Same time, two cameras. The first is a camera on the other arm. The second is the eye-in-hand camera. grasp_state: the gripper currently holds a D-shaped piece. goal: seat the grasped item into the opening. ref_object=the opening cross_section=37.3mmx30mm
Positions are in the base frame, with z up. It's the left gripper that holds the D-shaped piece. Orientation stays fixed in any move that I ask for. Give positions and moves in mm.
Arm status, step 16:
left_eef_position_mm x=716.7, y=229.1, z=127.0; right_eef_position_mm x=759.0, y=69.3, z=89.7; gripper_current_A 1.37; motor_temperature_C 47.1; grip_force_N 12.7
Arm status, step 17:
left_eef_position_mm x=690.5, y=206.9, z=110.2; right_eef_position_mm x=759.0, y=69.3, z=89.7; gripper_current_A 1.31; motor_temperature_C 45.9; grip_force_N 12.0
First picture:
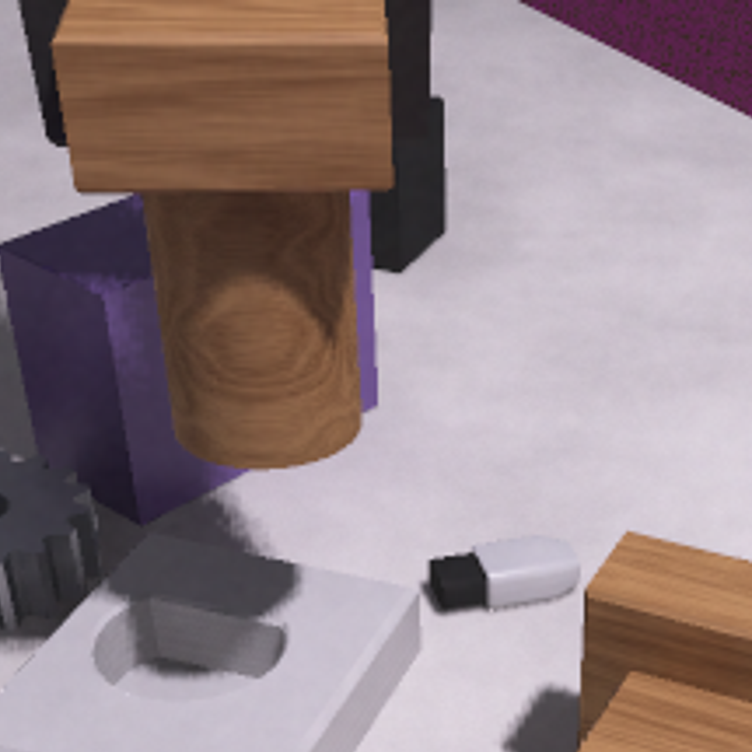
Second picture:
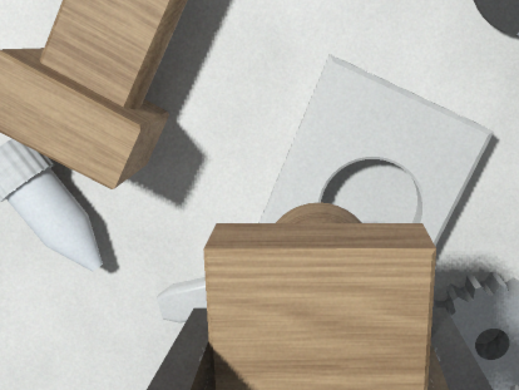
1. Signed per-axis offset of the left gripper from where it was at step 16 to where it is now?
x=-26.2, y=-22.2, z=-16.8
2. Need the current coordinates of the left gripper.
x=690.5, y=206.9, z=110.2
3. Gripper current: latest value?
1.31 A
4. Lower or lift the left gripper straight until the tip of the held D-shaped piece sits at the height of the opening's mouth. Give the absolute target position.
x=690.5, y=206.9, z=66.0
